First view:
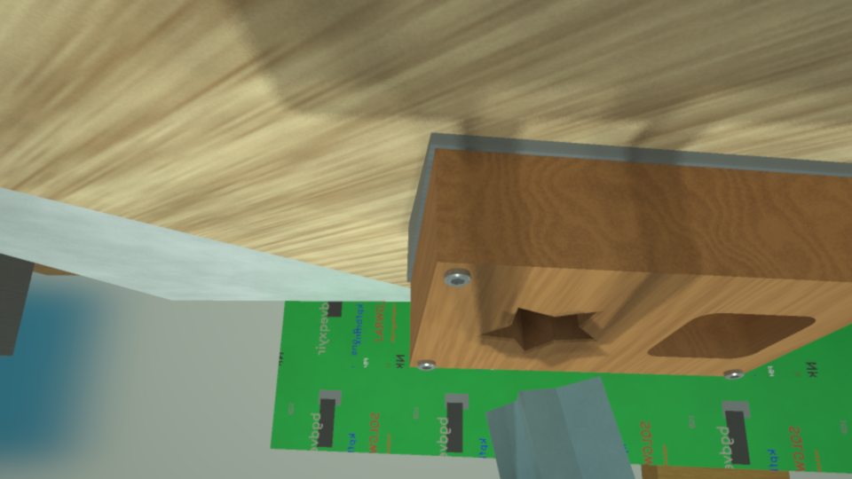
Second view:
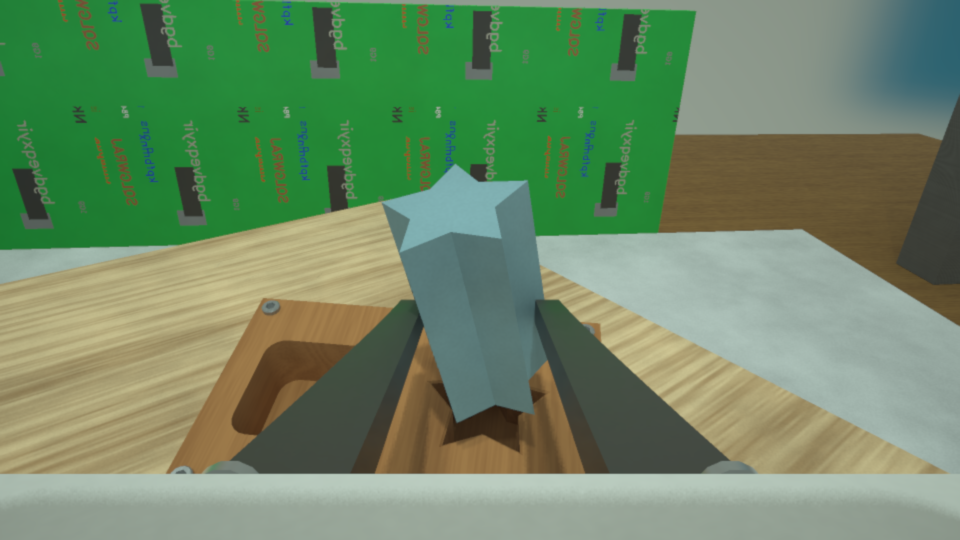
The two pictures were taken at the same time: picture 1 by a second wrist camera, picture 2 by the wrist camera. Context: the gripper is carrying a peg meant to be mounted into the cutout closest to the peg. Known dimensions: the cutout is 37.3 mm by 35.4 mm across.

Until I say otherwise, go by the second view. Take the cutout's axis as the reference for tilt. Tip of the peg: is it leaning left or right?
Right.
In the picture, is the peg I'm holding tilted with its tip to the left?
No
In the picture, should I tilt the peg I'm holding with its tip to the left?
Yes
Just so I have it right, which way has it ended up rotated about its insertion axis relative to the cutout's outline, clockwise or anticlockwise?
Anticlockwise
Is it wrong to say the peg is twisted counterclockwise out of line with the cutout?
No
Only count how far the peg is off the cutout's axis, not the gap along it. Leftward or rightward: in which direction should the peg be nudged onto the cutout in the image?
Leftward
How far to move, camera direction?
5.9 mm away from the camera.
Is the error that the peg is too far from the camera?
No
